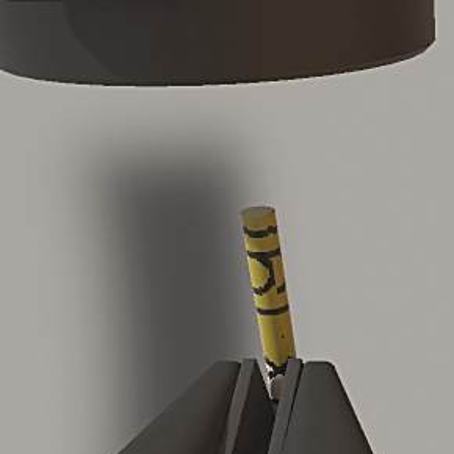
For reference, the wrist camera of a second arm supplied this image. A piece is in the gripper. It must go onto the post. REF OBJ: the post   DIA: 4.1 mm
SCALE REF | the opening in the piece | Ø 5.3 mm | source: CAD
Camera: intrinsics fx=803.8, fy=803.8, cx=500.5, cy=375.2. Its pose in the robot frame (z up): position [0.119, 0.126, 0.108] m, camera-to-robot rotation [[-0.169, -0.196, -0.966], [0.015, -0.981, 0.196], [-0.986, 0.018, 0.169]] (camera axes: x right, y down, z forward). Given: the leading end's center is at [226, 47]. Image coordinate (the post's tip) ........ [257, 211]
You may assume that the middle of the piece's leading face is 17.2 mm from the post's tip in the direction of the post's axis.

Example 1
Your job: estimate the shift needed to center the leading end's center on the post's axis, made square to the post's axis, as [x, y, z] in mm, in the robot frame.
[5.4, -5.3, -4.2]
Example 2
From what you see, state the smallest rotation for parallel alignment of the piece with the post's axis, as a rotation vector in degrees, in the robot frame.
[0, 0, 0]
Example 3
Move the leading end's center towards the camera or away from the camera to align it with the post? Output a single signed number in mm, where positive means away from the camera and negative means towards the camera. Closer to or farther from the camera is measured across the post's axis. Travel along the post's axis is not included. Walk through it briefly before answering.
Leading end at [226, 47], post at [257, 211]
Gap along the axis ≈ 17.2 mm
Pushed straight on, it lands at [249, 190]
Its miss has a component of 21.4 px away from the camera
Scale that way ≈ 2.47 px/mm
Offset = 21.4 / 2.47 = 8.7 mm
=> -8.7
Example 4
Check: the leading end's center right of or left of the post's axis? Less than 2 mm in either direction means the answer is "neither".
neither
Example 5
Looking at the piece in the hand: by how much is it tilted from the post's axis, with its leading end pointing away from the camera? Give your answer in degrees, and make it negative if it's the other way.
0
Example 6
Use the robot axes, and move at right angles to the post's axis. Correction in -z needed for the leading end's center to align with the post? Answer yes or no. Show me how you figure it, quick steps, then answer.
Move right ≈ 0.6 mm, along [-0.38, 0.21, -0.90]
Move away from the camera ≈ -8.7 mm, along [-0.65, 0.63, 0.43]
z: 0.6 × -0.9 + -8.7 × 0.43 = -4.3 mm
=> Yes
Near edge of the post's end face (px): [258, 216]
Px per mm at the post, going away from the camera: 2.7
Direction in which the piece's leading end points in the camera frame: [0.00, 0.86, 0.50]
